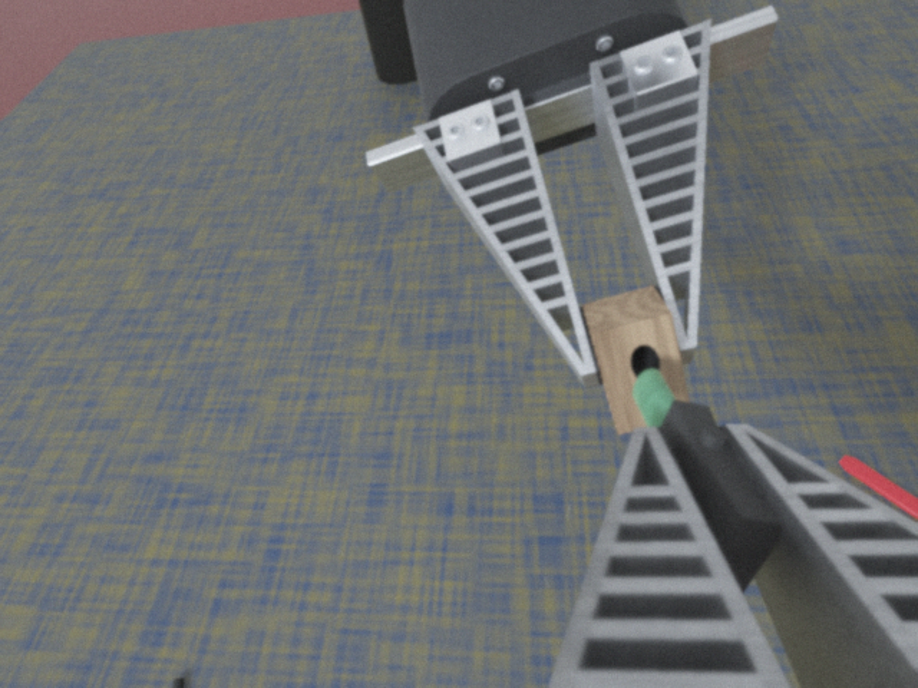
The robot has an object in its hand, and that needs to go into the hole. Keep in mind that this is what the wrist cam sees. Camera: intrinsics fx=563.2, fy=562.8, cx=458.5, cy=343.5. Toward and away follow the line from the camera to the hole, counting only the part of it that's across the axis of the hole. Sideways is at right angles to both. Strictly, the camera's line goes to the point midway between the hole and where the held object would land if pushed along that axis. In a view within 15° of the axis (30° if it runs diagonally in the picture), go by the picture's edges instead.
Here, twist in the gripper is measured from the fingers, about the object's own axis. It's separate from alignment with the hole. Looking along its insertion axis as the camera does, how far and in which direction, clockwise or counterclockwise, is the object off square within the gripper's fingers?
It's 18° clockwise off square in the fingers.
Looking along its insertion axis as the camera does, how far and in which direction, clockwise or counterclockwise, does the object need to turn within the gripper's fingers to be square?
It needs to turn 18° counterclockwise in the fingers.
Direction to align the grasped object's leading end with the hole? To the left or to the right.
right
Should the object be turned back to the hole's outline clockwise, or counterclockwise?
counterclockwise
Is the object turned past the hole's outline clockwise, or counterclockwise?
clockwise
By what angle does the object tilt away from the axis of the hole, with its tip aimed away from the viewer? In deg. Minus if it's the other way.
-5
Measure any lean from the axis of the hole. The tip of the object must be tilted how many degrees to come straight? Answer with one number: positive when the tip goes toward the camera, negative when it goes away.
-5°
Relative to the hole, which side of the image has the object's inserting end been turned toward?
Left
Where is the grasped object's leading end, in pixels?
(646, 385)
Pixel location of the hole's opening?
(645, 363)
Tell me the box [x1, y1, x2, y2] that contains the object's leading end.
[632, 368, 660, 401]
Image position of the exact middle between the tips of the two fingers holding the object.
(687, 459)
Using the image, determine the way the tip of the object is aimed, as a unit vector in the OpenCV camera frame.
[0.01, -0.47, 0.88]
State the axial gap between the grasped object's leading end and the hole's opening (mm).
11.0 mm
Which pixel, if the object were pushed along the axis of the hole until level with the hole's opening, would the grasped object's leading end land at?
(637, 364)
